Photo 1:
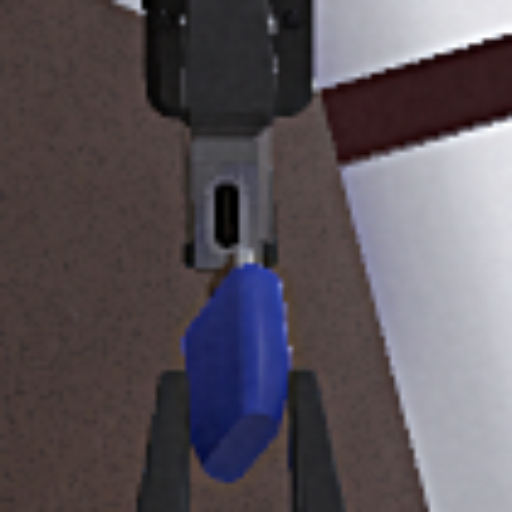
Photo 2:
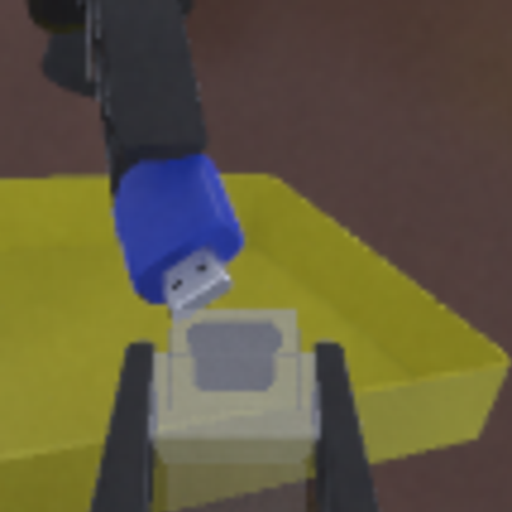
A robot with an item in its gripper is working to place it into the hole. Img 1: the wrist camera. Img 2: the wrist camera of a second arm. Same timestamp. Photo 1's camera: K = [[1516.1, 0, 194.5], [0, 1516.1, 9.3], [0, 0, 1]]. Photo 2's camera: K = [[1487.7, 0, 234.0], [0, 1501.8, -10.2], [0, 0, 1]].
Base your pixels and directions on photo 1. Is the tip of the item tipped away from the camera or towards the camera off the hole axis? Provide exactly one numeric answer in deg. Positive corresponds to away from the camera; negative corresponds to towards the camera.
-13.1

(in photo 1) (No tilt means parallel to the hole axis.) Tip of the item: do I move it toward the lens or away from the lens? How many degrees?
Away from the lens, 13.1°

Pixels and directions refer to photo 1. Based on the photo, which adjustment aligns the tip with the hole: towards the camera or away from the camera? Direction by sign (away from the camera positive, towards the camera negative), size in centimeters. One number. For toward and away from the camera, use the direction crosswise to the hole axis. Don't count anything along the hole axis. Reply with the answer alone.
-0.39

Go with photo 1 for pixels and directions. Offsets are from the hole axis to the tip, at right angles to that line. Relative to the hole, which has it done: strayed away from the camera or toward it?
away

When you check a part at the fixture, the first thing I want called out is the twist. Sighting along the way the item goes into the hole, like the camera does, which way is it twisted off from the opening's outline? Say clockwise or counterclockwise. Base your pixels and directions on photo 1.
clockwise

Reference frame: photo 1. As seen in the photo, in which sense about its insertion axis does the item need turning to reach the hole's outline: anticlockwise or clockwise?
anticlockwise

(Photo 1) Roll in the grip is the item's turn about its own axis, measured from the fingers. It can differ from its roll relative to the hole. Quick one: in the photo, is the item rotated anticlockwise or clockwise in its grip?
It's rotated clockwise in its grip.

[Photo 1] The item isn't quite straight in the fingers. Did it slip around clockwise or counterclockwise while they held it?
It slipped around clockwise, 32.0 degrees.

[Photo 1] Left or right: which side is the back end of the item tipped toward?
Right

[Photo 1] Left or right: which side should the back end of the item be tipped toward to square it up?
Left

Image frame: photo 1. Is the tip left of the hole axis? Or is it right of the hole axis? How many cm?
0.02 cm right

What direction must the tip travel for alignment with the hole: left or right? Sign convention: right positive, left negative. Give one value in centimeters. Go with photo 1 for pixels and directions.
-0.02
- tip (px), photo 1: (229,269)
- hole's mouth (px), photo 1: (227,215)
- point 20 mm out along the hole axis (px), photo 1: (227,291)
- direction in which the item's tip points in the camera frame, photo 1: [-0.02, -0.50, 0.87]
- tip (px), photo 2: (201,300)
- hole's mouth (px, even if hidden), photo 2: (234,338)
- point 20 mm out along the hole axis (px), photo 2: (234,237)
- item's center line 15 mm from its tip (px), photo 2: (176,226)
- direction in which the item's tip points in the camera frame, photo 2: [0.23, 0.43, -0.87]
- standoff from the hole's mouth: 0.68 cm
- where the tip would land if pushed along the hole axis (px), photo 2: (199,337)
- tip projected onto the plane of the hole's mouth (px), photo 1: (229,244)
